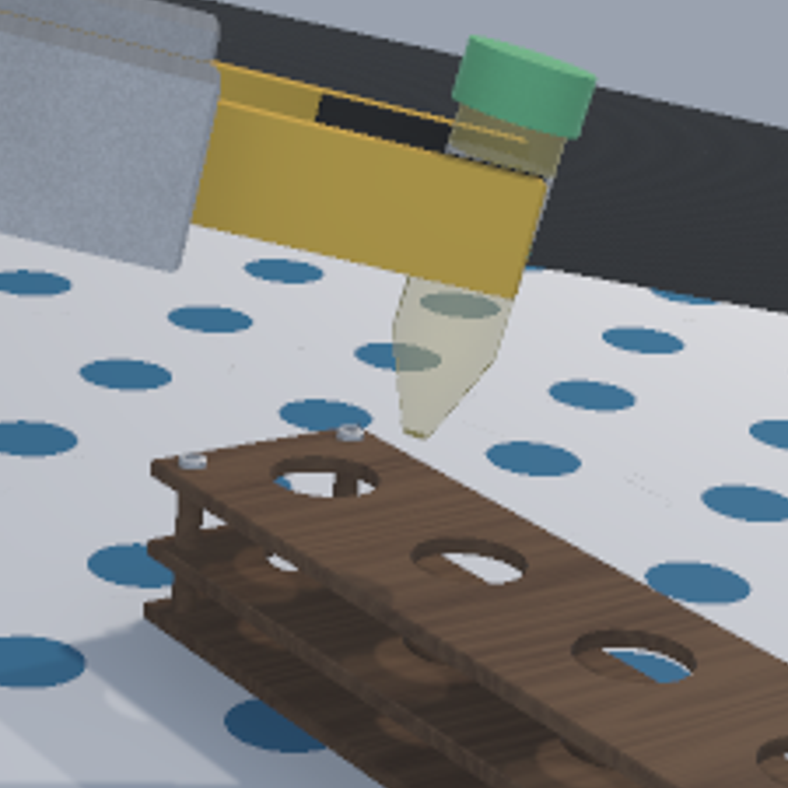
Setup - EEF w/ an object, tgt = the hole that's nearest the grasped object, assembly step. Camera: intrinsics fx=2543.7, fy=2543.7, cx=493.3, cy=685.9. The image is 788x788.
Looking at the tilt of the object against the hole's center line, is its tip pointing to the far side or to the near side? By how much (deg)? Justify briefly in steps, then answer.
If it were straight, the object would be seen about 70° from end-on
It's seen about 77° from end-on
Its top leans 77 - 70 = 7° to the far side, so its tip points to the near side
Answer: 7° to the near side
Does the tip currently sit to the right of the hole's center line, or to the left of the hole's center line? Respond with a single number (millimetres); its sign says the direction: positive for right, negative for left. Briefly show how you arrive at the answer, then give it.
Tip at [415, 434], hole at [469, 560]
Gap along the axis ≈ 22.7 mm
Pushed straight in, it lands at [403, 556]
Its miss has a component of 65.8 px left
Scale that way ≈ 5.72 px/mm
Offset = 65.8 / 5.72 = 11.5 mm
Answer: -11.5
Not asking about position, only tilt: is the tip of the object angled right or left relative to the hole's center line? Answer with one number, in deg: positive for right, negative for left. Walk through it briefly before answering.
Tip at [415, 434]
50 mm back along its center line: [503, 151]
If it were straight, that would be at [442, 144]
The difference has a component of 61.7 px right
At about 6.12 px/mm, that's 61.7 / 6.12 = 10.1 mm
Its top leans asin(10.1 / 50) = 12° that way, so its tip points left
Answer: -12
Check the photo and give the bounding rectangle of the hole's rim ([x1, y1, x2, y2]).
[410, 537, 528, 584]
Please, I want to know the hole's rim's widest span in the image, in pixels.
118
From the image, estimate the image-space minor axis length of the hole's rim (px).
46
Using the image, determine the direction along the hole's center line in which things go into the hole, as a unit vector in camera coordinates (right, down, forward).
[-0.10, 0.90, 0.43]
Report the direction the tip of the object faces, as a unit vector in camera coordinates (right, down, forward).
[-0.30, 0.90, 0.31]
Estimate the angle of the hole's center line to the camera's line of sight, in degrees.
67
